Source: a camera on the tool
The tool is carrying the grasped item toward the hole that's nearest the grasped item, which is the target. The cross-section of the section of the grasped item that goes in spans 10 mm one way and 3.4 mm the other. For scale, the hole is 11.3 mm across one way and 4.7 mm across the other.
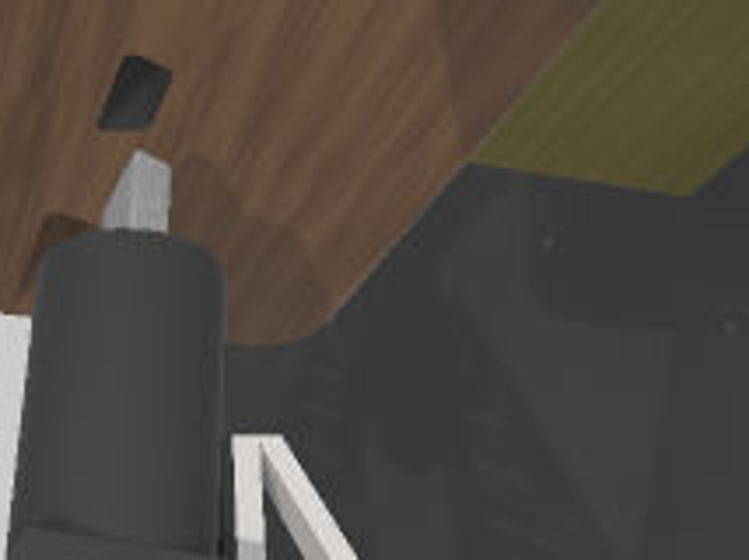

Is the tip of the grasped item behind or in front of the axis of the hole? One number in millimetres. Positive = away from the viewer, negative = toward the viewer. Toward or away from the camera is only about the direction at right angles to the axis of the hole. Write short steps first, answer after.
Tip at [138, 185], hole at [135, 97]
Gap along the axis ≈ 8.8 mm
Pushed straight in, it lands at [140, 97]
Its miss has a component of 0.3 px away from the viewer
Scale that way ≈ 7.04 px/mm
Offset = 0.3 / 7.04 = 0.0 mm
Final answer: 0.0
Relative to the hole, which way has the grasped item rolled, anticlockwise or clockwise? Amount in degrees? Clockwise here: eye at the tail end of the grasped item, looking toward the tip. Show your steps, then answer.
Across its tip, its midline runs from [119, 181] to [157, 189]
Matched to the hole, that would run from [119, 181] to [157, 188]
So it's rolled about 2° clockwise
Final answer: Clockwise, 2°
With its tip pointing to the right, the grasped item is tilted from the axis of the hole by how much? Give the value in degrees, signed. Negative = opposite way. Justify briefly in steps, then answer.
Tip at [138, 185]
30 mm back along its center line: [112, 535]
If it were straight, that would be at [132, 537]
The difference has a component of 19.5 px to the left
At about 13.93 px/mm, that's 19.5 / 13.93 = 1.4 mm
Its tail end leans asin(1.4 / 30) = 3° that way, so its tip points to the right
Final answer: 3
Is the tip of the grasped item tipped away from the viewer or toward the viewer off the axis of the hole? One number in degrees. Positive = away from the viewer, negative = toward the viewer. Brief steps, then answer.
Tip at [138, 185]
30 mm back along its center line: [112, 535]
If it were straight, that would be at [132, 537]
The difference has a component of 1.4 px toward the viewer
At about 4.2 px/mm, that's 1.4 / 4.2 = 0.3 mm
Its tail end leans asin(0.3 / 30) = 1° that way, so its tip points away from the viewer
Final answer: 1
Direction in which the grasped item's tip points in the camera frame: [0.08, -0.88, 0.46]
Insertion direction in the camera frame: [0.03, -0.89, 0.46]
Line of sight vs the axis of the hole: 54°
